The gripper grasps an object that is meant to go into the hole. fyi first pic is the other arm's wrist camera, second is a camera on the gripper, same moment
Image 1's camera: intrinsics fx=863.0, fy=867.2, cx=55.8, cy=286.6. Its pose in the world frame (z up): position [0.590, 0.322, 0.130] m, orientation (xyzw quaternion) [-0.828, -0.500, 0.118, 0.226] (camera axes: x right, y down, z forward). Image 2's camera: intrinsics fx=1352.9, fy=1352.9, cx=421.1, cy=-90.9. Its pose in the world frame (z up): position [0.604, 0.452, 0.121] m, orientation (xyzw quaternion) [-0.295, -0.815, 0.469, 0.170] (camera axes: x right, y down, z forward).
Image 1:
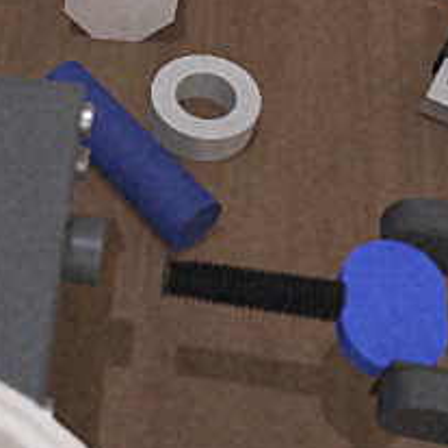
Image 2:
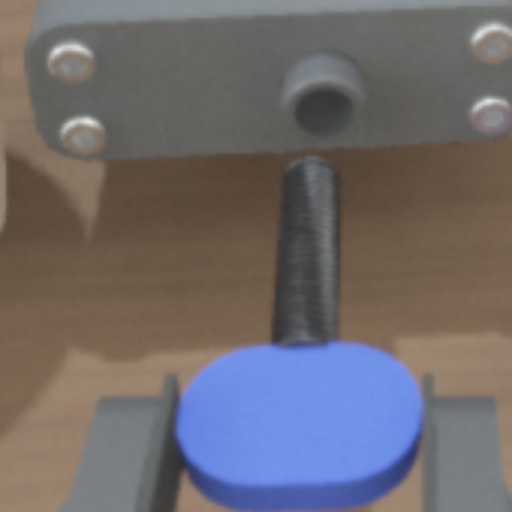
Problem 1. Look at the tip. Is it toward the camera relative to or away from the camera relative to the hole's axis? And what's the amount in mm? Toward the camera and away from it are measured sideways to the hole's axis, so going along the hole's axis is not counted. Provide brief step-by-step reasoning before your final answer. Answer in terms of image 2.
Image 2: tip at (311, 178), hole at (324, 112)
Image 1: tip at (164, 275), hole at (102, 253)
Let g be the gap along the axis, d the offset away from image 2's camera, and s the offset to the right in image 2
s ≈ -1.5 mm
In image 2 it looks 6.4 mm out along the axis: 0.62 g + 0.78 d + 0.01 s = 6.4
In image 1 it looks 8.6 mm out along the axis: 1.0 g - 0.01 d - 0.01 s = 8.6
Solving: g = 8.6 mm, d = 1.4 mm
Final answer: 1.4 mm away
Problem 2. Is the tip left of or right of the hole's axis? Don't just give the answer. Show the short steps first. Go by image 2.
Tip at (311, 178), hole at (324, 112)
Gap along the axis ≈ 8.6 mm
Pushed straight in, it lands at (311, 123)
Its miss has a component of 13.8 px left
Scale that way ≈ 9.51 px/mm
Offset = 13.8 / 9.51 = 1.5 mm
Final answer: left
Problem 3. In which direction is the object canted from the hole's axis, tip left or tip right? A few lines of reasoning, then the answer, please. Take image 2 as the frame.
Tip at (311, 178)
30 mm back along its center line: (300, 423)
If it were straight, that would be at (315, 426)
The difference has a component of 14.1 px left
At about 12.39 px/mm, that's 14.1 / 12.39 = 1.1 mm
Its rear end leans asin(1.1 / 30) = 2° that way, so its tip points right
Final answer: right
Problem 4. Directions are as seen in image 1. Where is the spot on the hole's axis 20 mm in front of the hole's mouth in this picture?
(251, 271)
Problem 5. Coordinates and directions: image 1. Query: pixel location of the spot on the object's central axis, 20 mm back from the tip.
(313, 298)
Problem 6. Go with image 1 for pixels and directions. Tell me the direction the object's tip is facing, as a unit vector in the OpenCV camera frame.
[-0.99, -0.15, 0.07]
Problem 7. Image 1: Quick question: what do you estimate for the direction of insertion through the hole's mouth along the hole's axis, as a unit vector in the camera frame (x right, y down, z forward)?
[-0.99, -0.12, 0.04]
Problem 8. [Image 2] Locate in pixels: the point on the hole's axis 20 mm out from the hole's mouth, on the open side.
(328, 248)
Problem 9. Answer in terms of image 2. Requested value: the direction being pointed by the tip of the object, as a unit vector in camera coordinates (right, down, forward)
[-0.04, -0.49, 0.87]
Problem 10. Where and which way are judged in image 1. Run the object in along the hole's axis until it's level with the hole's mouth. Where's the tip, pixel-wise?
(100, 268)
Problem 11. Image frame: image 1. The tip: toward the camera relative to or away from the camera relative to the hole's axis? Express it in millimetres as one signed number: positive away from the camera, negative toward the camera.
0.4
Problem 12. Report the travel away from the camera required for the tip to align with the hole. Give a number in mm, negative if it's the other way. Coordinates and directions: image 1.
-0.4
